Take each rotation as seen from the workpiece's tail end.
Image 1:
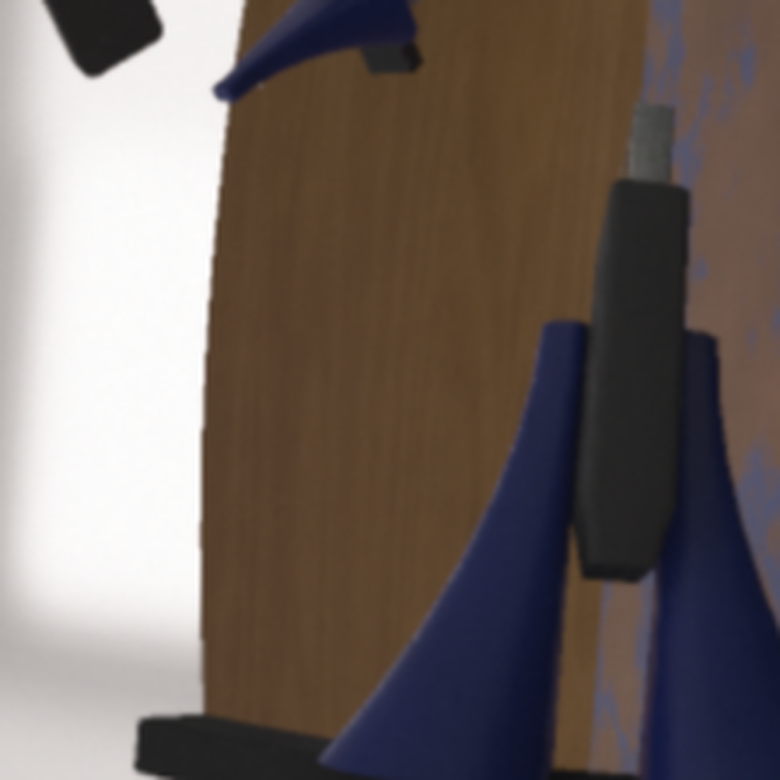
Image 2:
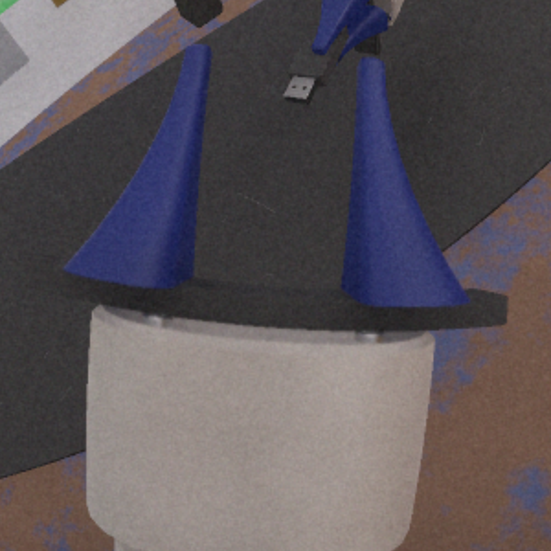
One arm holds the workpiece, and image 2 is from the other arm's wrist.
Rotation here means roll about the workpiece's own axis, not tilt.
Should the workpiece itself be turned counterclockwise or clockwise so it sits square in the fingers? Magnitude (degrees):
6° counterclockwise
